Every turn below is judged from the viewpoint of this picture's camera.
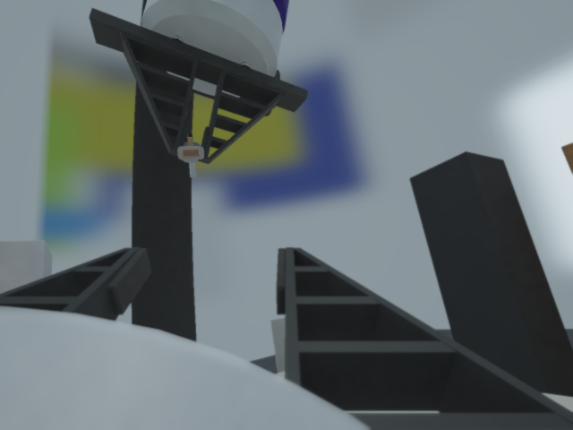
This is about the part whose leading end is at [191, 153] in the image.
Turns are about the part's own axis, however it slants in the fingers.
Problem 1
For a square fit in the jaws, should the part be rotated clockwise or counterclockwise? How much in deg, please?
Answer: 17° clockwise
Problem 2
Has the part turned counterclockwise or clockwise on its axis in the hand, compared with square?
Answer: counterclockwise
